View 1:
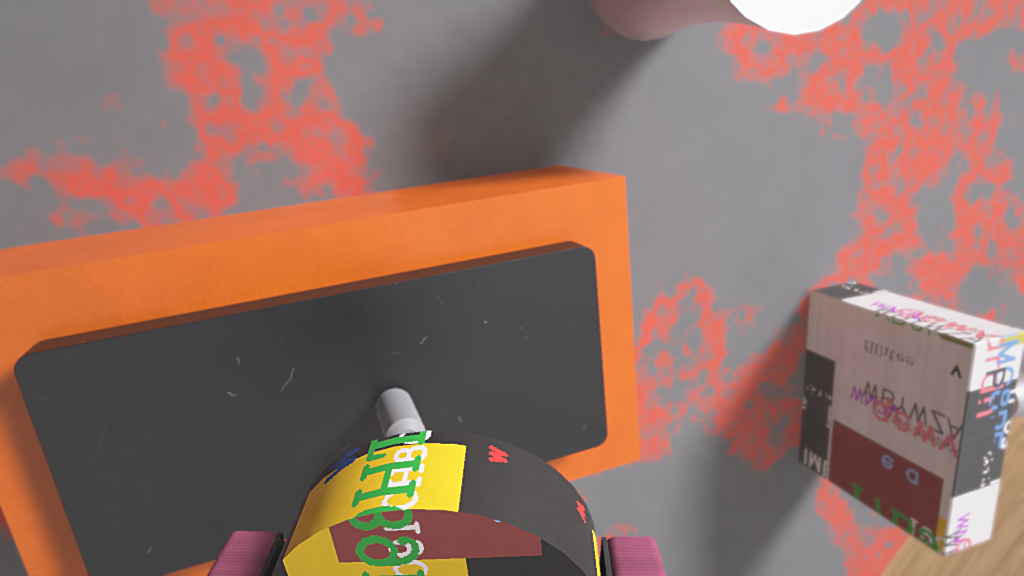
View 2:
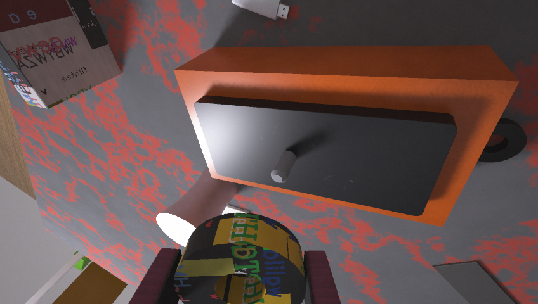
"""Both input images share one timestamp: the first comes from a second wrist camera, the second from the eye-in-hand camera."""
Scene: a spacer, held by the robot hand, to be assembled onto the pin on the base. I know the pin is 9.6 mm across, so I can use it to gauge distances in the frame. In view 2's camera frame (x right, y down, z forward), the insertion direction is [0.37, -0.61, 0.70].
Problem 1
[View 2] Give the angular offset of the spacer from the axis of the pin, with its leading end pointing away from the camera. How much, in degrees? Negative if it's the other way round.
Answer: 19
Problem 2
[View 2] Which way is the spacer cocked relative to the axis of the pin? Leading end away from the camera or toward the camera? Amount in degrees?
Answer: Away, 19°
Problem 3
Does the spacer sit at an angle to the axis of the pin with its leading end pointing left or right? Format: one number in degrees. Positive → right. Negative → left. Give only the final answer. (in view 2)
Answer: -15
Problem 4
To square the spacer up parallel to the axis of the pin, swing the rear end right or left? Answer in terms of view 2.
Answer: Left
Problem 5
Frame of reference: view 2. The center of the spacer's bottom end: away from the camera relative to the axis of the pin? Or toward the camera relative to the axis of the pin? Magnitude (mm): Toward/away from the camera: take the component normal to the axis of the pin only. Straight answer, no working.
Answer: Away, 3.3 mm
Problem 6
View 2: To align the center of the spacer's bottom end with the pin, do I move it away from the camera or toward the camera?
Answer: Toward
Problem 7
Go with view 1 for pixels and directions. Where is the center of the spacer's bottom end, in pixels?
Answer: (447, 545)
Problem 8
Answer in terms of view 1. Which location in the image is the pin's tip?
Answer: (407, 440)
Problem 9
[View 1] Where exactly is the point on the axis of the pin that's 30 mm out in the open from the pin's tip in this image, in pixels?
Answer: (435, 511)
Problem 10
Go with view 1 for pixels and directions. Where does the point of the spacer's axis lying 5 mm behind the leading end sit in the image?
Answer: (443, 570)
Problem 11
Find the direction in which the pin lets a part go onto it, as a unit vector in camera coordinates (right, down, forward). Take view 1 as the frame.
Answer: [-0.33, -0.24, 0.91]
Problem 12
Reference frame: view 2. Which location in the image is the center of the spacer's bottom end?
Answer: (244, 256)
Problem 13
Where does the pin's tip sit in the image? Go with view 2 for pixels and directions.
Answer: (277, 178)
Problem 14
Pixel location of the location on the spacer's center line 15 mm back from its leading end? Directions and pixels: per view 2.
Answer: (240, 288)
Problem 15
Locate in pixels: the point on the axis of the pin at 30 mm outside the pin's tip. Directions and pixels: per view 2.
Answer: (255, 221)
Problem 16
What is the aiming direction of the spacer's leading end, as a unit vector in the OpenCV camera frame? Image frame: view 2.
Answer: [0.02, -0.47, 0.88]
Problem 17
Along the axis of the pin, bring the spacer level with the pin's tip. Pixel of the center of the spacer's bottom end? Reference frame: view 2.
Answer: (279, 184)
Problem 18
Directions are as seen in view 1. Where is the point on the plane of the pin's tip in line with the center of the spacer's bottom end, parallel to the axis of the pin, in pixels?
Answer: (400, 426)
